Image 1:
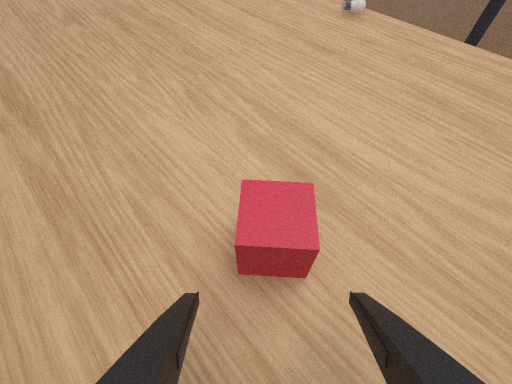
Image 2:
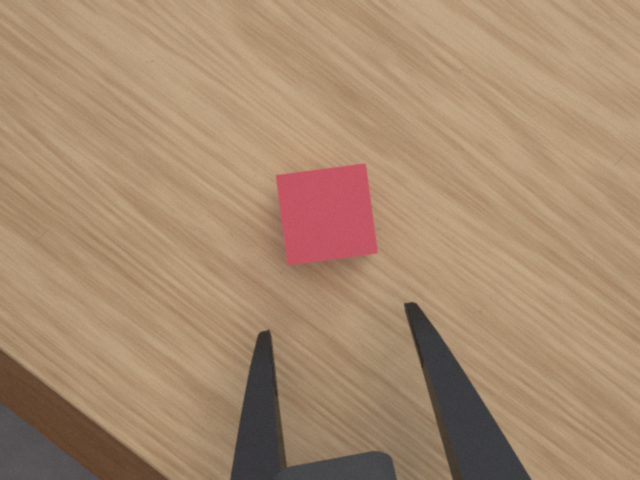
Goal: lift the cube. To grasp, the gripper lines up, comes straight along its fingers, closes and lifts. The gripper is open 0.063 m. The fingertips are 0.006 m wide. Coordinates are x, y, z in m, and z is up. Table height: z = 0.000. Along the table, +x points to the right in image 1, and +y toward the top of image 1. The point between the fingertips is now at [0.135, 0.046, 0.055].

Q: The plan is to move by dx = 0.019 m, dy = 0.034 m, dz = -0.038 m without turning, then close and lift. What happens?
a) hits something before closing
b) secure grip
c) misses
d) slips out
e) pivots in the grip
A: a

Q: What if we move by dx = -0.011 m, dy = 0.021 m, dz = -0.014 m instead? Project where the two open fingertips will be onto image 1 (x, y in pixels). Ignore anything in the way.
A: [186, 262] and [310, 261]

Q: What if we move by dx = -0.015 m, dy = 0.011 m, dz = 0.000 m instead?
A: [169, 271] and [311, 271]

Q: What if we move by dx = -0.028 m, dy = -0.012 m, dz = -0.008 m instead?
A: [129, 334] and [281, 333]
